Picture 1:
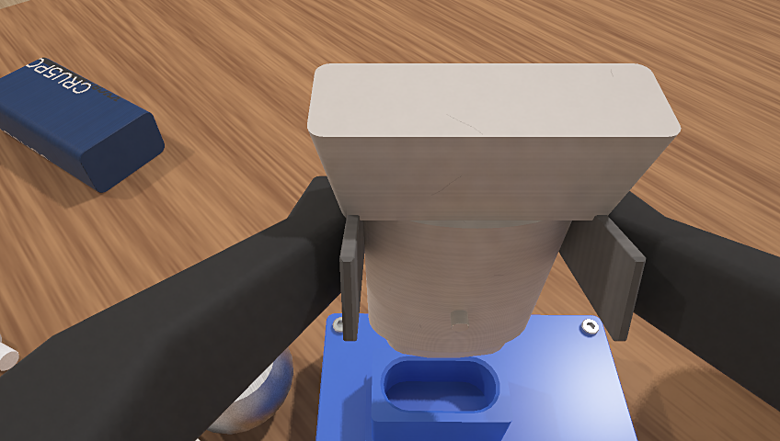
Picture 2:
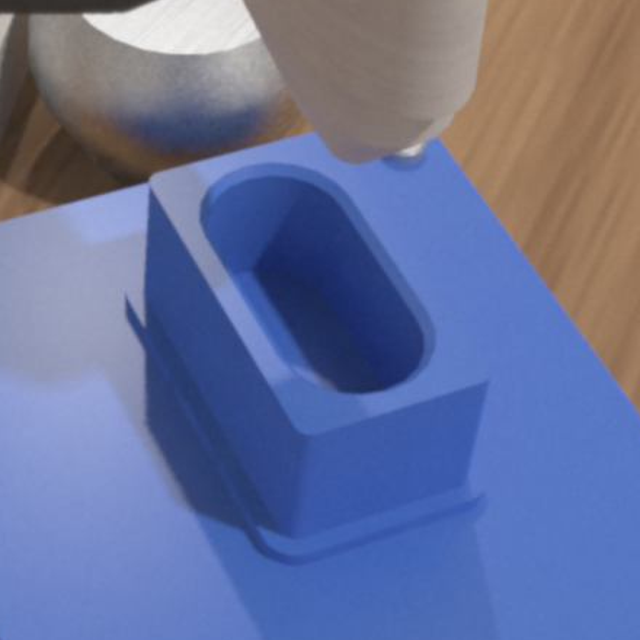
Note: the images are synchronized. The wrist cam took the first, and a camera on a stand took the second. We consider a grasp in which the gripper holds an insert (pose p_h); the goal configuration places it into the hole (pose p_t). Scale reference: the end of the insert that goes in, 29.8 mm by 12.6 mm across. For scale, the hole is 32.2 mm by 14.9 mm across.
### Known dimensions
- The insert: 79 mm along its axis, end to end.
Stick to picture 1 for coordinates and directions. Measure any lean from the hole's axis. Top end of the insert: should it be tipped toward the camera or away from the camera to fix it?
away

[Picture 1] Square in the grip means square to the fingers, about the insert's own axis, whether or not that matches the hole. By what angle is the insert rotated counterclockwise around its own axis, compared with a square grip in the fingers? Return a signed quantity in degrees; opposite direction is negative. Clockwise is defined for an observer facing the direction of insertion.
0

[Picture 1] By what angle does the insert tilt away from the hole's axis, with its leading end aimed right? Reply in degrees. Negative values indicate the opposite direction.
0

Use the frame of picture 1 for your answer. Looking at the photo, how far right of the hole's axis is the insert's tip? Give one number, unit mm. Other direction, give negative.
-1.3

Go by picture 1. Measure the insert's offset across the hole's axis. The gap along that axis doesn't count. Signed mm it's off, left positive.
1.3 mm

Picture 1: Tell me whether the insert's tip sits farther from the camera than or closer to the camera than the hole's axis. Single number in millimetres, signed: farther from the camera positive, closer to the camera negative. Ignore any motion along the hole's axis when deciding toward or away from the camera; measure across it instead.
0.6
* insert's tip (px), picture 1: (442, 347)
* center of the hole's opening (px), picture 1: (440, 383)
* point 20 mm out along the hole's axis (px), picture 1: (447, 351)
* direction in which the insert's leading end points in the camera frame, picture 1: [0.00, 0.63, 0.78]
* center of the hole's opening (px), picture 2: (315, 273)
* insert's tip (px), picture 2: (337, 119)
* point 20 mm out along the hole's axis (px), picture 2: (334, 130)
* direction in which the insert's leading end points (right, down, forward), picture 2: [-0.04, 0.67, 0.74]
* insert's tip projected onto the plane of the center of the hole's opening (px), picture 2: (318, 264)
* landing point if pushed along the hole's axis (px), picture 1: (436, 380)
